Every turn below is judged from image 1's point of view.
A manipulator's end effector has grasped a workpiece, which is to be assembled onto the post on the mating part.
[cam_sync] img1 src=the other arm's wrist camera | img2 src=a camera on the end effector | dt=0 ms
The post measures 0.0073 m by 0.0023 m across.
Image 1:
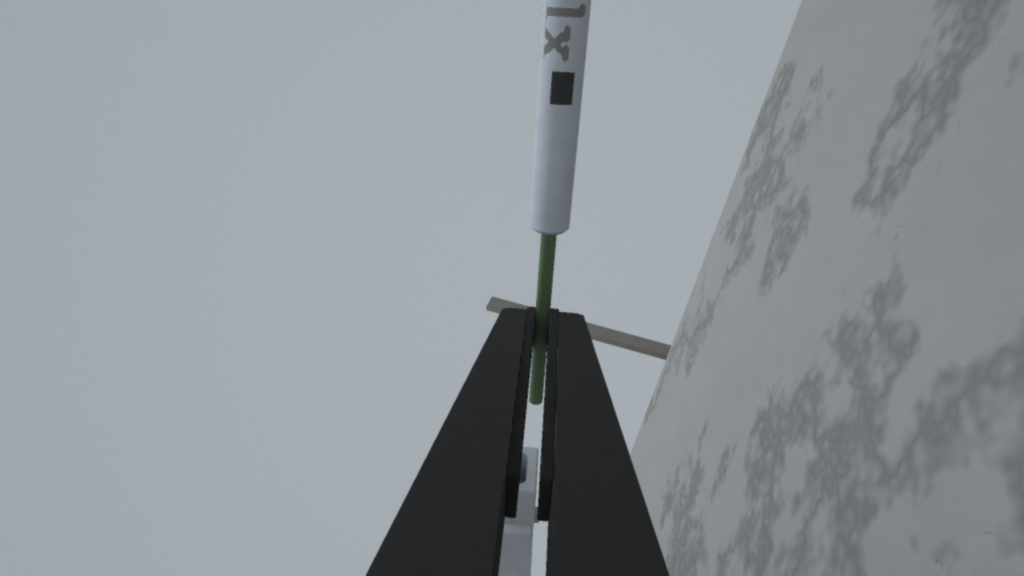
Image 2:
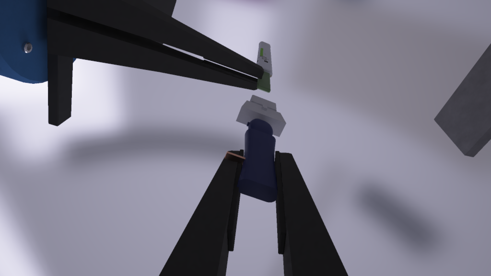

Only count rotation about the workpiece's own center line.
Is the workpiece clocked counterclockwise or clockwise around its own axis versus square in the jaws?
counterclockwise

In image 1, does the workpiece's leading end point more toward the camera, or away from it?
toward
